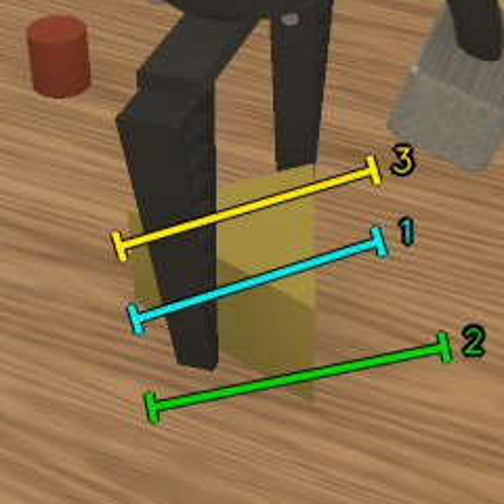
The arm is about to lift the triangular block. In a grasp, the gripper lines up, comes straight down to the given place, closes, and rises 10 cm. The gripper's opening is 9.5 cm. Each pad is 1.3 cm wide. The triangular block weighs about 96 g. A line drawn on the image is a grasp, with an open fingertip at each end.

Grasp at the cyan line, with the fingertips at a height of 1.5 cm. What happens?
It's held firmly, and lifts cleanly.
